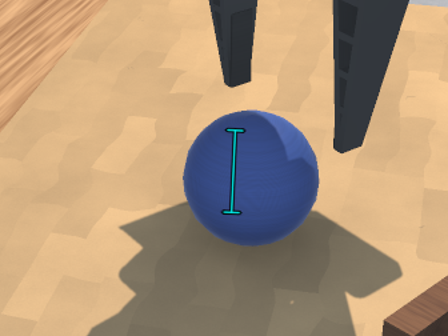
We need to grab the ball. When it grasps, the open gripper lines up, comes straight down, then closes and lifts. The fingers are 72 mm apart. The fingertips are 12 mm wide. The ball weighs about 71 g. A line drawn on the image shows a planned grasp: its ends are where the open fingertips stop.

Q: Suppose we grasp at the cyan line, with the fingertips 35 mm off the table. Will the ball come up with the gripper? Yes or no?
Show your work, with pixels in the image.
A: Open fingertips: (231, 212) and (235, 130)
Way in: clear.
The fingers overlap it by 26 mm from their tips.
Width at the pads: 58 mm
Once gripped, the pads press on it about 10° from head-on.
Weight: about 71 g
Center of mass: (250, 178), 8 mm horizontally from the middle of where it's gripped
The pads can hold that.
Answer: Yes
